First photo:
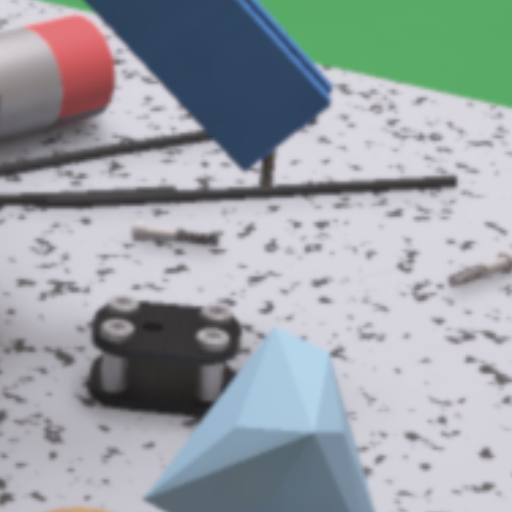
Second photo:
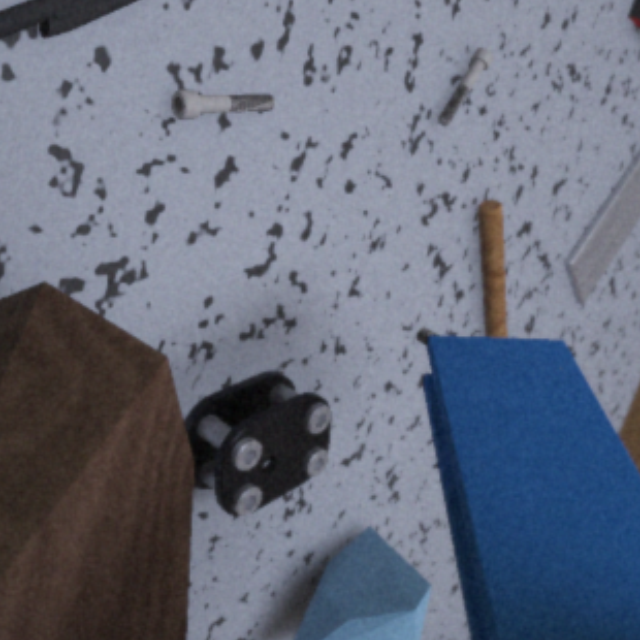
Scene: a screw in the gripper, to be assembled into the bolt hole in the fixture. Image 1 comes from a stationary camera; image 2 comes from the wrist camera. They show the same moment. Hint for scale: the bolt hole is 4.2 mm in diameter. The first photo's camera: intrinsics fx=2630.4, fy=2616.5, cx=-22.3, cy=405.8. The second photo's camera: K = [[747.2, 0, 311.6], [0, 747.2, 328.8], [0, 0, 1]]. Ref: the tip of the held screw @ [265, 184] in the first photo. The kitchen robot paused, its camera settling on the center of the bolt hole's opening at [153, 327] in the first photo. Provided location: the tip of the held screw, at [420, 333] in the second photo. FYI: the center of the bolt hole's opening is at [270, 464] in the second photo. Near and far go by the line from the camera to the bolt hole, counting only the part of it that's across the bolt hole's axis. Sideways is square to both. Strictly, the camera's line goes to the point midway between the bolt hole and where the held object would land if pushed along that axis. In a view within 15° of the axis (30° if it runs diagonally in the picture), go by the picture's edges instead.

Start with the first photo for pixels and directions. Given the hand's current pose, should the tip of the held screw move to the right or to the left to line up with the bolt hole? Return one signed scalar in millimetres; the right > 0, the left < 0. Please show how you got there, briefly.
Tip at [265, 184], bolt hole at [153, 327]
Gap along the axis ≈ 19.6 mm
Pushed straight in, it lands at [257, 269]
Its miss has a component of 99.5 px to the right
Scale that way ≈ 4.89 px/mm
Offset = 99.5 / 4.89 = 20.3 mm
=> -20.3

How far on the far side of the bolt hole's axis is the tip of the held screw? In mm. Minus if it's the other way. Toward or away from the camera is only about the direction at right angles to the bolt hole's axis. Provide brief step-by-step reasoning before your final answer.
The first photo: tip at [265, 184], bolt hole at [153, 327]
The second photo: tip at [420, 333], bolt hole at [270, 464]
Let g be the gap along the axis, d the offset away from the first photo's camera, and s the offset to the right in the first photo
s ≈ 20.4 mm
In the first photo it looks 31.2 mm out along the axis: 0.89 g + 0.45 d - 0.01 s = 31.2
In the second photo it looks 8.9 mm out along the axis: 0.8 g - 0.47 d + 0.38 s = 8.9
Solving: g = 19.6 mm, d = 31.0 mm
=> 31.0

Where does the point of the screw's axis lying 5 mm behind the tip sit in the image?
[268, 163]

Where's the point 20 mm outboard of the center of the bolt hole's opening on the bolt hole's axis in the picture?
[159, 237]

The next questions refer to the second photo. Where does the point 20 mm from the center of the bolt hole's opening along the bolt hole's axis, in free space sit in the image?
[340, 514]

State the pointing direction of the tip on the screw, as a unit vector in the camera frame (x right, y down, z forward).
[-0.68, -0.43, 0.59]

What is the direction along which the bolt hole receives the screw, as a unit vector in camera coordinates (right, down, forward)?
[-0.69, -0.35, 0.64]

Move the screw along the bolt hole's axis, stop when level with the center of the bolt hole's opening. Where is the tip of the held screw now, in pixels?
[344, 299]

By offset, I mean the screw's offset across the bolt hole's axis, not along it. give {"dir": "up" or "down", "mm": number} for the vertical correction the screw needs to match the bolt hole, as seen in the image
{"dir": "down", "mm": 36.3}

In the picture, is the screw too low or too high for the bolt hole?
It's too high in the picture.
